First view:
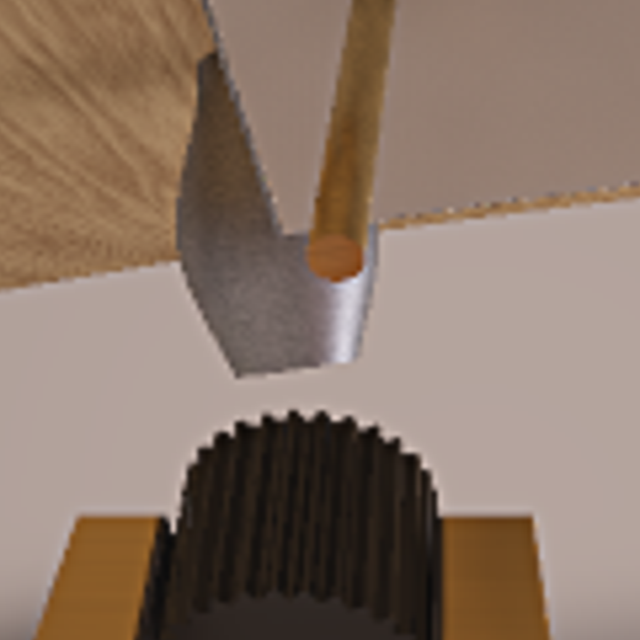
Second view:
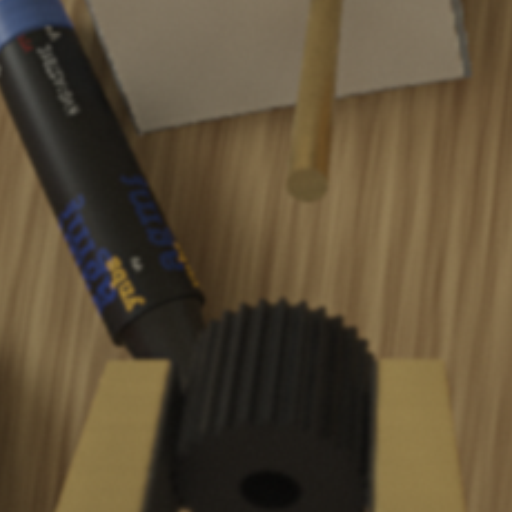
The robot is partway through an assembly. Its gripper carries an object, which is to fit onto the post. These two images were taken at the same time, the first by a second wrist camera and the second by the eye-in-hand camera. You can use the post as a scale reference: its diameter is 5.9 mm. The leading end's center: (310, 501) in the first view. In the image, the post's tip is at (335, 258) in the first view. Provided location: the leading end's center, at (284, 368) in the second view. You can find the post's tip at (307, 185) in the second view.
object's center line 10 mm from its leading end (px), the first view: (301, 596)
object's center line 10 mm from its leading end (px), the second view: (276, 433)
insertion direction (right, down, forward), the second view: [-0.01, -0.73, 0.69]
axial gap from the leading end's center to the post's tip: 34 mm
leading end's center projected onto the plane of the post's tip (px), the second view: (302, 188)
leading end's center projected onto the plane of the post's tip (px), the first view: (342, 255)
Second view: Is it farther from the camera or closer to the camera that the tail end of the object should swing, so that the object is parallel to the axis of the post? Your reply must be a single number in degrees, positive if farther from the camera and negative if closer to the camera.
2
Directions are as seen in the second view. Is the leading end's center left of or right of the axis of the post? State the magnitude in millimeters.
1 mm left
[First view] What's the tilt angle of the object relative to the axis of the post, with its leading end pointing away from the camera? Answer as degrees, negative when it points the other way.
-2
